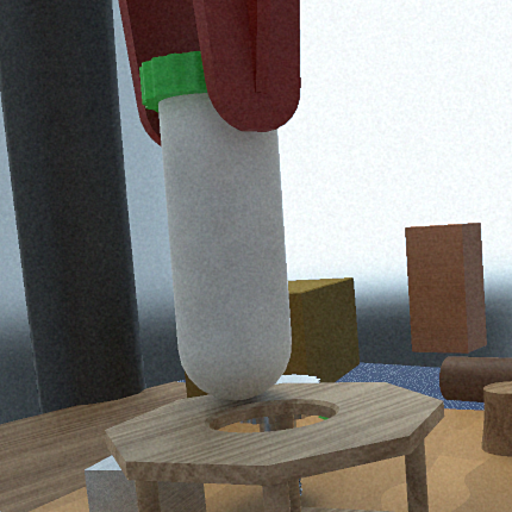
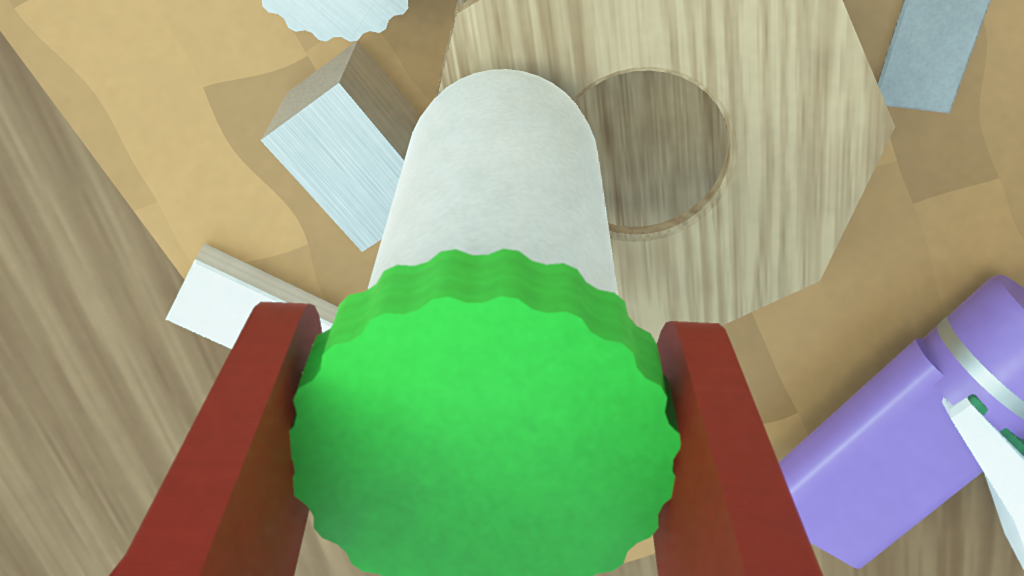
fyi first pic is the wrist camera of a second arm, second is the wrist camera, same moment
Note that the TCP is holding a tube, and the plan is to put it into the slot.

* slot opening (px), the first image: (272, 414)
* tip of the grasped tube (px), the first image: (239, 398)
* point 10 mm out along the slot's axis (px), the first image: (269, 372)
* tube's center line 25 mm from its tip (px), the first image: (232, 302)
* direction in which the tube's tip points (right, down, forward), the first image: [0.05, 0.99, 0.11]
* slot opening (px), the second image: (641, 158)
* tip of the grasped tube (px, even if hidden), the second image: (505, 132)
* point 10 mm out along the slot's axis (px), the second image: (647, 185)
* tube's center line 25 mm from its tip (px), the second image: (500, 197)
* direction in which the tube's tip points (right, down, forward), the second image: [0.02, -0.50, 0.87]
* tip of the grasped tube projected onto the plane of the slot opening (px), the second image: (505, 132)
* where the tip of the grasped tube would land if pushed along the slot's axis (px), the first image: (239, 399)
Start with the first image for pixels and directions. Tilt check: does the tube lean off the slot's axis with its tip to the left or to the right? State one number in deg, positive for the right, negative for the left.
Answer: -1
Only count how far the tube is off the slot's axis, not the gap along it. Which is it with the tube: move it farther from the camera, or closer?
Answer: Move it closer to the camera, 21.6 mm.
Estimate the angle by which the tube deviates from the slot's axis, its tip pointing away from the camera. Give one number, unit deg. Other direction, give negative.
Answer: -1
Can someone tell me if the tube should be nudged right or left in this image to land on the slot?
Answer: It should be nudged right.
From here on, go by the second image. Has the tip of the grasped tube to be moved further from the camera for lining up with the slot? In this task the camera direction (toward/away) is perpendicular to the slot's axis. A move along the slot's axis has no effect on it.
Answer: yes
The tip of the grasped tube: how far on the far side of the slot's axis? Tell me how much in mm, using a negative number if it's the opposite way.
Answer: -7.5
